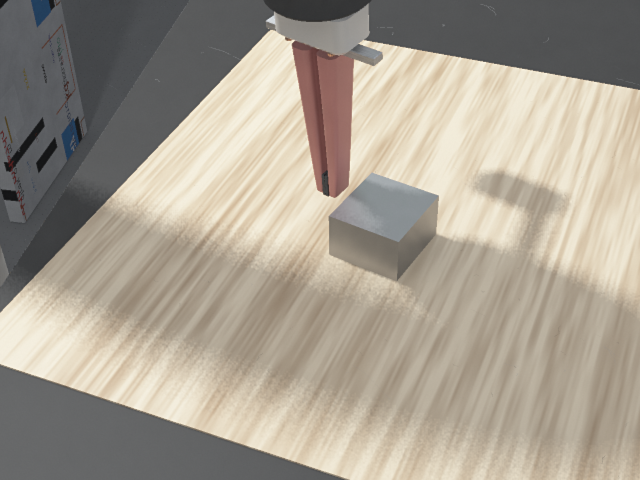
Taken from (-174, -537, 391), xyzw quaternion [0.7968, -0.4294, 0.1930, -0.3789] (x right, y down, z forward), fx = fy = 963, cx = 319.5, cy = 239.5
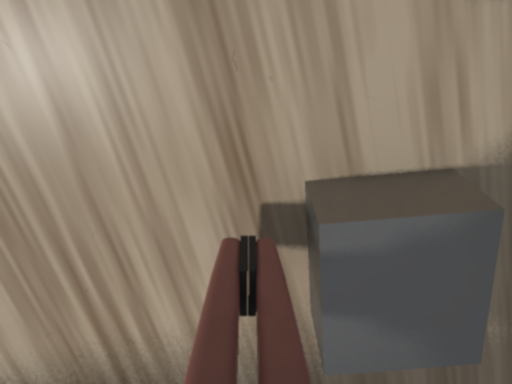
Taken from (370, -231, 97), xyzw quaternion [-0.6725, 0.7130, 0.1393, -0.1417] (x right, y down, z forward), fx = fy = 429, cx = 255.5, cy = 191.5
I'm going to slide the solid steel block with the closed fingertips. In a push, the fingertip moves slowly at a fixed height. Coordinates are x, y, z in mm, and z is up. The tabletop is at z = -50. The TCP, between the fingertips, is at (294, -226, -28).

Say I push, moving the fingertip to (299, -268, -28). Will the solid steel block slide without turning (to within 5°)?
No.

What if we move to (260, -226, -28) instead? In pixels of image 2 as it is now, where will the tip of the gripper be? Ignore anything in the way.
(253, 336)

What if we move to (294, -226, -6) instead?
(247, 296)
